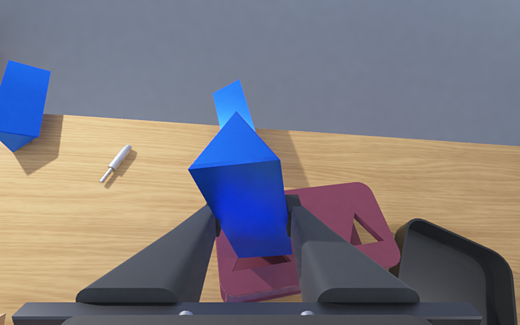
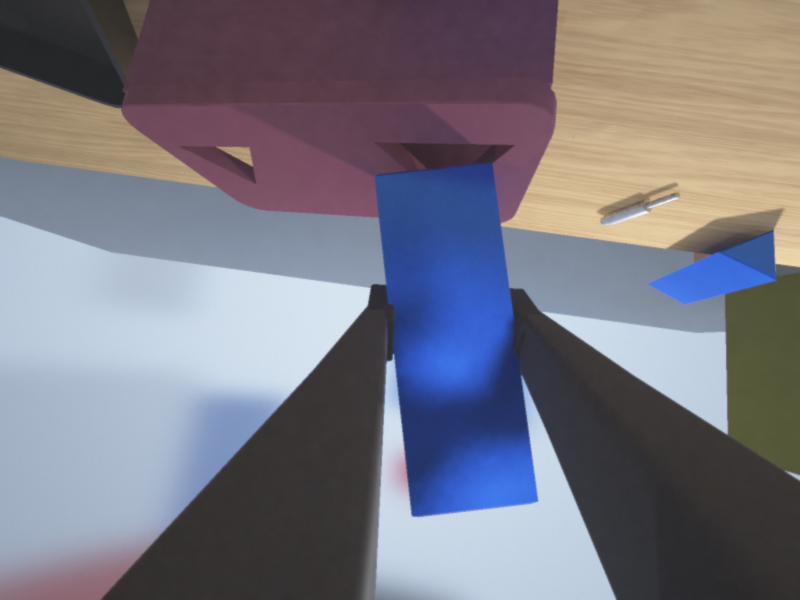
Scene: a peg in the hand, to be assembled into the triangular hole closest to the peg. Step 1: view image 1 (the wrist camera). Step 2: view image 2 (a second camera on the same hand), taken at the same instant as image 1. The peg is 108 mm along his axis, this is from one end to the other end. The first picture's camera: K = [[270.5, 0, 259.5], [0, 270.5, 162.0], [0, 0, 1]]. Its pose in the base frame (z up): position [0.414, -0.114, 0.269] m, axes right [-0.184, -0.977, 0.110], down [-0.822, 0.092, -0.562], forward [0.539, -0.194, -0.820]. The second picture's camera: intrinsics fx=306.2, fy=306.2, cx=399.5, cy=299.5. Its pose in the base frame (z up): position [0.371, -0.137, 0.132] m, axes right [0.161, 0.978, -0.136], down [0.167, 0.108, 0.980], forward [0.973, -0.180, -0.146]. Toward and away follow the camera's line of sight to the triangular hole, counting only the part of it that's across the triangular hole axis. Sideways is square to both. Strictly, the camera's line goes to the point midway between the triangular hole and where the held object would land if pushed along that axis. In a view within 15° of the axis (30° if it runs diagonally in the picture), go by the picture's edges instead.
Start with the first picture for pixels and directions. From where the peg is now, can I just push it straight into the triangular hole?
Not yet. Swing the peg's rear end 15° right, pivoting on its leading end. Twist it 10° counterclockwise, as seen from its rear end. Move the peg 2 mm left and 5 mm towards the camera. Then guide it straight in.
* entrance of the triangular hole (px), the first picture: (259, 248)
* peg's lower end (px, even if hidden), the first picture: (264, 242)
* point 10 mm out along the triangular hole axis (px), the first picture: (260, 244)
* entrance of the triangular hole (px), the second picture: (442, 167)
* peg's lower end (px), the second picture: (429, 181)
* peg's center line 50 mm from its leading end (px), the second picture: (446, 320)
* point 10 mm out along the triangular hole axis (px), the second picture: (439, 194)
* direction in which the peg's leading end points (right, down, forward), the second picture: [-0.11, -0.99, 0.06]
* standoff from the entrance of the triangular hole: 4 mm
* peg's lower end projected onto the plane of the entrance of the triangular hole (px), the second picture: (430, 172)
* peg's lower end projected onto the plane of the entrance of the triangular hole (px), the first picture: (264, 243)
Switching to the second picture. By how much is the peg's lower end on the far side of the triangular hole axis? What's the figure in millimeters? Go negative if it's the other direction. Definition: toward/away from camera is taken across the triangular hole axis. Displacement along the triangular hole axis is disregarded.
4
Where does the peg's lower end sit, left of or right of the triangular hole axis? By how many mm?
left, 4 mm
